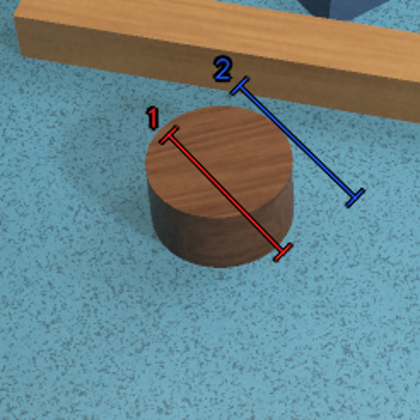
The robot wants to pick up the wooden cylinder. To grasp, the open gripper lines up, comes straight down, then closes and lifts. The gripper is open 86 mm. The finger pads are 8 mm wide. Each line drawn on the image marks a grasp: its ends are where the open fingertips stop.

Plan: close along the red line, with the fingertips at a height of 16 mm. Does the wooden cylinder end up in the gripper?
Yes.
